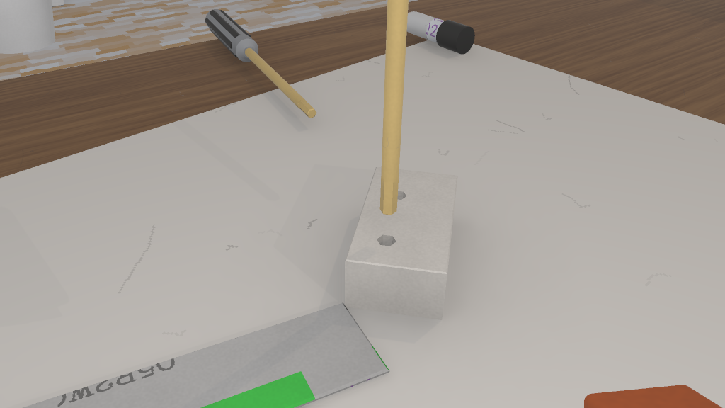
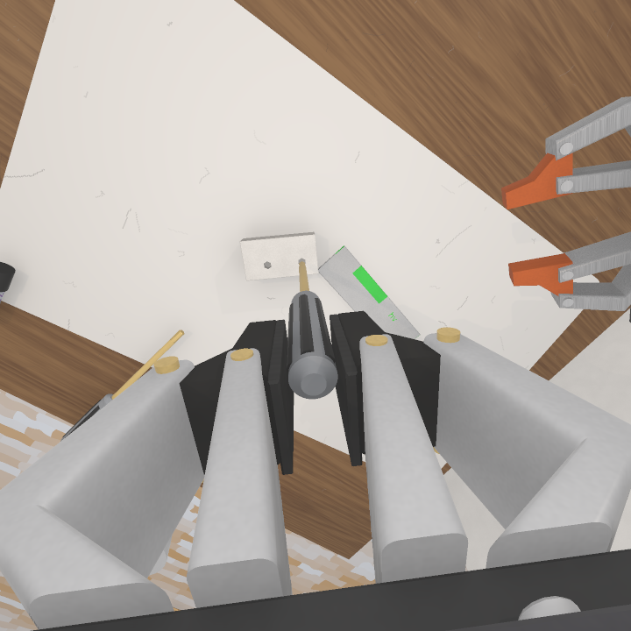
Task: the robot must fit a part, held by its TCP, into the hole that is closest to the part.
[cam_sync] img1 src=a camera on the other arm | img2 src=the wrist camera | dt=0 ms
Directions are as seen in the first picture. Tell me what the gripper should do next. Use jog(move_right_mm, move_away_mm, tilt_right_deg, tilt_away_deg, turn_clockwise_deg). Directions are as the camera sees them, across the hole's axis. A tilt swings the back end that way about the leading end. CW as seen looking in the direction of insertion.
jog(-0.1, 0.0, 0, 0, 0)
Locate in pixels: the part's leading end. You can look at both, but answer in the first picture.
(388, 211)
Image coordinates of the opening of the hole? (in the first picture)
(386, 240)
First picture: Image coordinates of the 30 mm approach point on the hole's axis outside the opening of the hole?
(391, 140)
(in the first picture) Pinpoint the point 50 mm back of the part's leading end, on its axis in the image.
(397, 18)
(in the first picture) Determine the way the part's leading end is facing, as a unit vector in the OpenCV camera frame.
[-0.02, 0.83, 0.55]
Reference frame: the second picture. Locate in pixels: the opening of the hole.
(301, 261)
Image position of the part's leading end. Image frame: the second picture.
(302, 264)
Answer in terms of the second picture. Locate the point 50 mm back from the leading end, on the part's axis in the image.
(304, 284)
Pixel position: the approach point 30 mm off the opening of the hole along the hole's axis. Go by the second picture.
(302, 271)
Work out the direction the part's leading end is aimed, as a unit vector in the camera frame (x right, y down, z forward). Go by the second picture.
[-0.07, -0.35, 0.94]
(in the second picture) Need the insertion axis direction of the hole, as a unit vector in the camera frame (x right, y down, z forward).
[-0.07, -0.35, 0.94]
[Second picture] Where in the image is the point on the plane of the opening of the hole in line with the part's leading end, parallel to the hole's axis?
(301, 261)
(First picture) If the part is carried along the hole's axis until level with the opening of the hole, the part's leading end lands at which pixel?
(386, 240)
